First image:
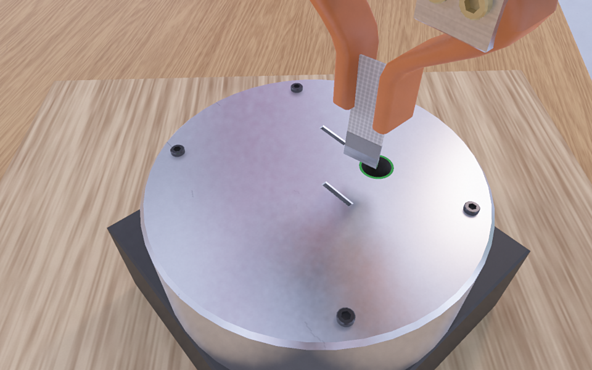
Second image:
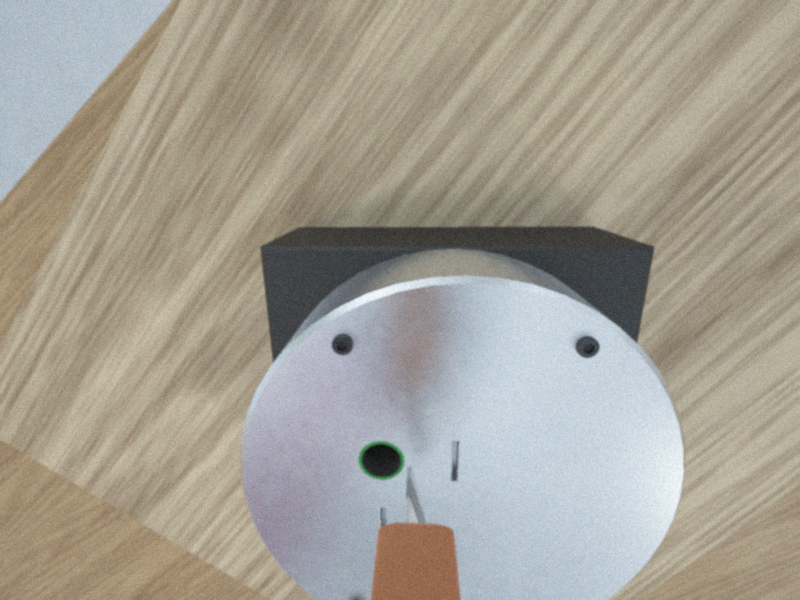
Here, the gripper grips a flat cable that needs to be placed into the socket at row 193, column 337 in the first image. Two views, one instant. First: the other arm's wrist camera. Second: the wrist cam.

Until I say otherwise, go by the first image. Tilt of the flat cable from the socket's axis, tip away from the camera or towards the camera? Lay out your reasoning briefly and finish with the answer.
Tip at (360,160)
30 mm back along its center line: (374,85)
If it were straight, that would be at (370,82)
The difference has a component of 2.3 px towards the camera
At about 2.16 px/mm, that's 2.3 / 2.16 = 1.1 mm
Its rear end leans asin(1.1 / 30) = 2° that way, so its tip points away from the camera
So: Away

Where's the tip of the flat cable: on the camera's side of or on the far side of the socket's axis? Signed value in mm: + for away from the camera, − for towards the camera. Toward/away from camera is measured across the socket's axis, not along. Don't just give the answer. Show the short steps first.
The first image: tip at (360,160), socket at (337,193)
The second image: tip at (416,487), socket at (455,462)
Let g be the gap along the axis, d the offset away from the first image's camera, and s the offset to the right in the first image
s ≈ 6.2 mm
In the first image it looks 11.4 mm out along the axis: 0.66 g + 0.75 d - 0.02 s = 11.4
In the second image it looks -9.9 mm across the axis (right is positive): -0.85 d - 0.53 s = -9.9
Solving: g = 8.6 mm, d = 7.8 mm
So: 7.8

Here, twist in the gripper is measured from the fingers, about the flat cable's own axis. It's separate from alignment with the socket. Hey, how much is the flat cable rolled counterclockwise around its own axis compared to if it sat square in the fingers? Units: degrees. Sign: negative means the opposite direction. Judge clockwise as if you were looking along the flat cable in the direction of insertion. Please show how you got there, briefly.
Across its tip, its midline runs from (344,152) to (376,167)
Square in the fingers, that would run from (347,150) to (373,170)
So it's rolled about 16° counterclockwise
So: 16

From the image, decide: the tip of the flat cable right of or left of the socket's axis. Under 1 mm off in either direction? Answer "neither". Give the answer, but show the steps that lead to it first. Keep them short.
Tip at (360,160), socket at (337,193)
Gap along the axis ≈ 8.7 mm
Pushed straight in, it lands at (357,178)
Its miss has a component of 18.7 px right
Scale that way ≈ 3.04 px/mm
Offset = 18.7 / 3.04 = 6.2 mm
So: Right

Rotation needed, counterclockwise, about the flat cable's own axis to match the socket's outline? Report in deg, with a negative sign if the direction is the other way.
-16

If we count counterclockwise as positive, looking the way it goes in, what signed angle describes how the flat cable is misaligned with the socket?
16°
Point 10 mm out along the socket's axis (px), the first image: (338,172)
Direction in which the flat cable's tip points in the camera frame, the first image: [-0.03, 0.64, 0.77]
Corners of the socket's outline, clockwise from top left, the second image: (453,442), (459,442), (457,482), (451,481)
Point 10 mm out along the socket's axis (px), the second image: (458,491)
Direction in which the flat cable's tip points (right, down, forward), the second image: [0.04, -0.25, 0.97]
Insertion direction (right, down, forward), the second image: [0.04, -0.30, 0.95]
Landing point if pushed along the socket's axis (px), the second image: (416,462)
